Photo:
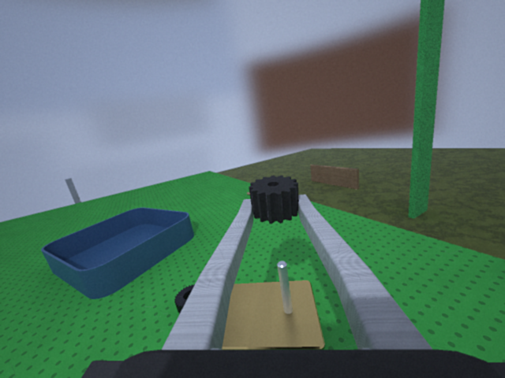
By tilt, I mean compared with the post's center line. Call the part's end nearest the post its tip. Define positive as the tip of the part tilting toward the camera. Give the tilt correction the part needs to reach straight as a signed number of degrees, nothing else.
7
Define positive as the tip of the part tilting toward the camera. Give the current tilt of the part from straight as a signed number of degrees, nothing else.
-7
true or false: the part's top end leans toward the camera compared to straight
true
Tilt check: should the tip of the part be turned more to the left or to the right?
right
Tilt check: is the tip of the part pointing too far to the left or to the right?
left
